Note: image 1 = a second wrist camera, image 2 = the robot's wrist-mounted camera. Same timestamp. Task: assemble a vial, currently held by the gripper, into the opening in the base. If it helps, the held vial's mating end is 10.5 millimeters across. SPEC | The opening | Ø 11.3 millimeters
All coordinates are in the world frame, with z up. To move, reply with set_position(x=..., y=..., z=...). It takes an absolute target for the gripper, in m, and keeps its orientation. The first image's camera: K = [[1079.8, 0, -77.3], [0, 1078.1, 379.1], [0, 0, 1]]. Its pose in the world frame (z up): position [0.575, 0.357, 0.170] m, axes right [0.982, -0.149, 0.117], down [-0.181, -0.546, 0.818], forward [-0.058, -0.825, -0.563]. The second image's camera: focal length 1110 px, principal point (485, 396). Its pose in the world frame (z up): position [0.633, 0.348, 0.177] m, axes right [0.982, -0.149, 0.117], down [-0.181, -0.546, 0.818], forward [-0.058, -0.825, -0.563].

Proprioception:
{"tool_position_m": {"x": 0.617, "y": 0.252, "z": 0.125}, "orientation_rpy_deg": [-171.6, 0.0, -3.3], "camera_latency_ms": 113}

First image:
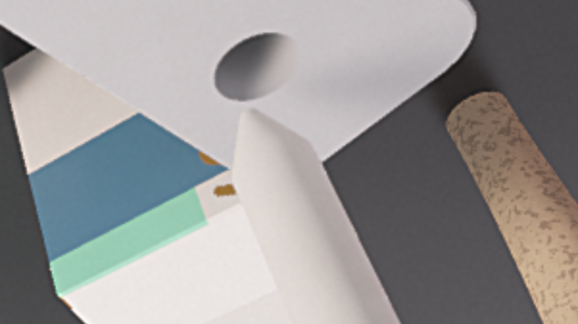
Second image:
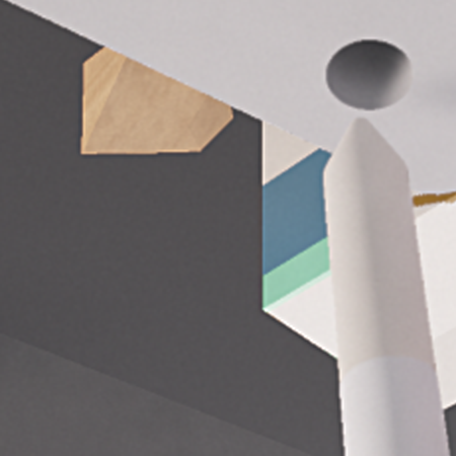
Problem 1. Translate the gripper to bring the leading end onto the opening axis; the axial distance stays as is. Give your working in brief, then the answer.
Now at {"x": 0.617, "y": 0.252, "z": 0.125}
Move by {"x": 0.002, "y": 0.003, "z": 0.000}
x: 0.617 + 0.002 = 0.619
y: 0.252 + 0.003 = 0.255
z: 0.125 + 0.000 = 0.125
Answer: set_position(x=0.619, y=0.255, z=0.125)
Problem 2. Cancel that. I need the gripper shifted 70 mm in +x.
set_position(x=0.687, y=0.252, z=0.125)
